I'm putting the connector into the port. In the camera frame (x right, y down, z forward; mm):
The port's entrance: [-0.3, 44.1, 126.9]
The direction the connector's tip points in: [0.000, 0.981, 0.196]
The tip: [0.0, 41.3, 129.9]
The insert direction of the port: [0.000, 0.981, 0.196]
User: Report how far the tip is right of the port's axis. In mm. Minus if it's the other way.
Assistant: 0

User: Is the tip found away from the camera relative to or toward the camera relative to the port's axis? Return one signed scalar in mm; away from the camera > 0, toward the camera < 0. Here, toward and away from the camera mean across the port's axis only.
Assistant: 3

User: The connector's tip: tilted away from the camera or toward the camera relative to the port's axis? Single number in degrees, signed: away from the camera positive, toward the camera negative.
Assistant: 0
